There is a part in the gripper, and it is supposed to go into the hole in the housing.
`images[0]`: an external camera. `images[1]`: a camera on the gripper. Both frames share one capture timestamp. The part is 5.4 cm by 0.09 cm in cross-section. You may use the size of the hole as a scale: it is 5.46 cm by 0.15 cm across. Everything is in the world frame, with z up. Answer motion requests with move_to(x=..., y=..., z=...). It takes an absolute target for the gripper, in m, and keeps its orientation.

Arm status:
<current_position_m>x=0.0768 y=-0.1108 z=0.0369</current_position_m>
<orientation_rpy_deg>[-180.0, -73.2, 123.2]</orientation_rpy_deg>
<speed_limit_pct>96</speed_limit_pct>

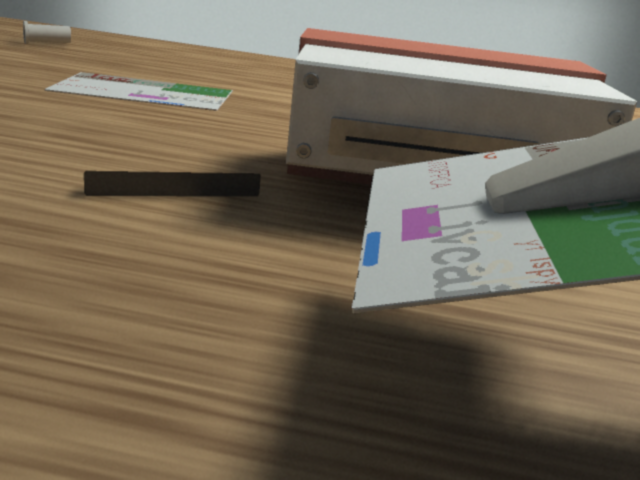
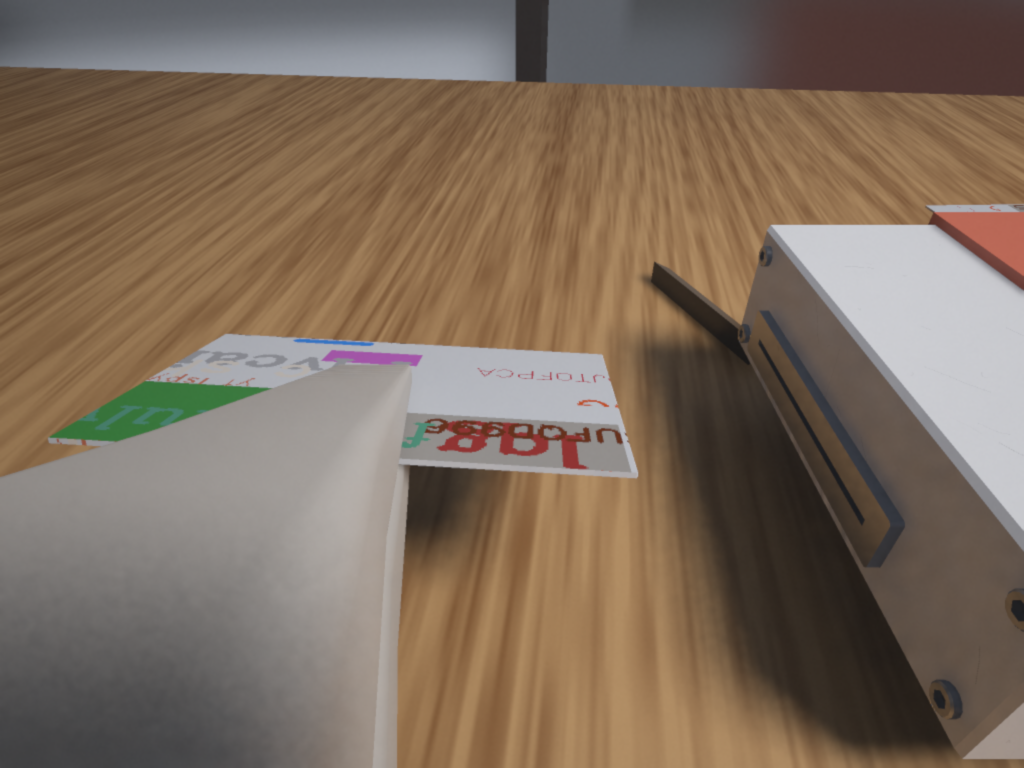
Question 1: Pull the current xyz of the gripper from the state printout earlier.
x=0.0768 y=-0.1108 z=0.0369
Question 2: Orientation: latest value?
[-180.0, -73.2, 123.2]
